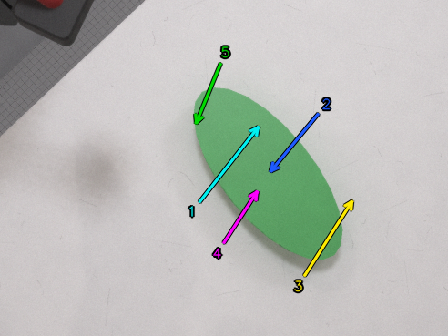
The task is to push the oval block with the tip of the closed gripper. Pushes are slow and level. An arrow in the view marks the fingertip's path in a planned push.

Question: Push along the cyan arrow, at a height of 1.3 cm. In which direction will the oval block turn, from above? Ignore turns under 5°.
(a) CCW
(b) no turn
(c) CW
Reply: c

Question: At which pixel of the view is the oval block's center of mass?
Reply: (266, 174)

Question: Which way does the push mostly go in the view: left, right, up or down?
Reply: up

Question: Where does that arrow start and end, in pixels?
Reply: From (199, 201) to (258, 127)
